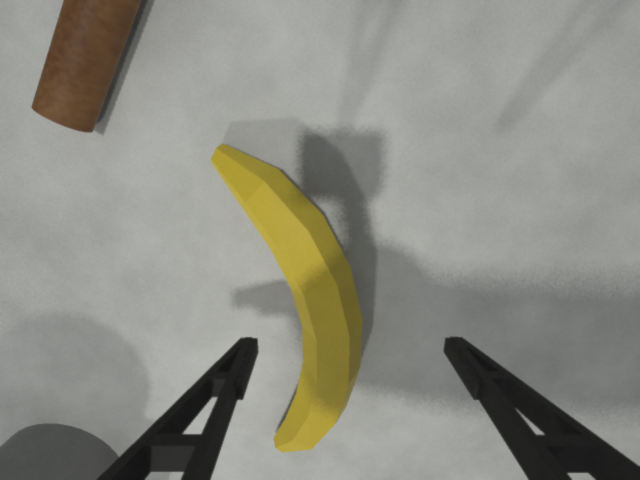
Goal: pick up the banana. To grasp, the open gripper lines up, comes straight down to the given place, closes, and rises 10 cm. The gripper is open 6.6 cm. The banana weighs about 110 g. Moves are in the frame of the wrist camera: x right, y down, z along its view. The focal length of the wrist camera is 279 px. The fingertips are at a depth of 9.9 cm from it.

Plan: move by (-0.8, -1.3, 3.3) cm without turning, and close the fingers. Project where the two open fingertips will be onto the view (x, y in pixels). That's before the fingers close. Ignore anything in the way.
(257, 291) and (396, 290)

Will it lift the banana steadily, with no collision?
No.

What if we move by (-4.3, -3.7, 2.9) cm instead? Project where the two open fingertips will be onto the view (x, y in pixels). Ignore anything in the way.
(178, 240) and (321, 239)

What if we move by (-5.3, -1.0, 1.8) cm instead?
(143, 305) and (299, 304)

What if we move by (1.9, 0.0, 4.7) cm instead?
(313, 311) and (440, 310)

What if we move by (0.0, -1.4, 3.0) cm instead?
(272, 290) and (415, 290)
